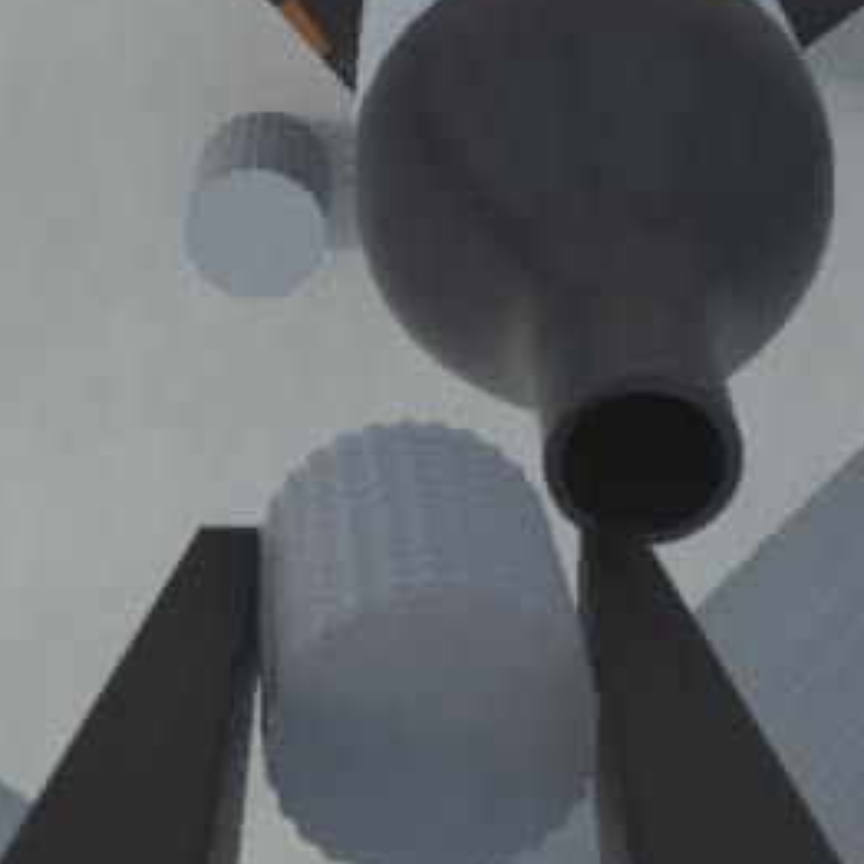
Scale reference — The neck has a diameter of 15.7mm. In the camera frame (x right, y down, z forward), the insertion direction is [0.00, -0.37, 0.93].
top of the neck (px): (643, 463)
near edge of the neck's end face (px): (638, 375)
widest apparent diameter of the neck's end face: 202 px
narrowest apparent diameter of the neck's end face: 173 px
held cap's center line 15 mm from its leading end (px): (423, 668)
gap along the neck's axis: 9.3 mm
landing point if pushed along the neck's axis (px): (404, 484)
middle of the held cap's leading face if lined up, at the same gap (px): (656, 531)
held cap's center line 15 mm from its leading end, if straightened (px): (402, 680)
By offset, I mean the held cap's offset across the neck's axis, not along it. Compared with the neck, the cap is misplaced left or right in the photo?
Left
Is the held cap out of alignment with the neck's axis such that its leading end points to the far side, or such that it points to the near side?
far side
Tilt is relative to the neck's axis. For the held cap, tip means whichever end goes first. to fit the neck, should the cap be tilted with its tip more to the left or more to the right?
right
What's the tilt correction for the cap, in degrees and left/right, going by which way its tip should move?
5.6° right
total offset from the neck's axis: 18.7 mm
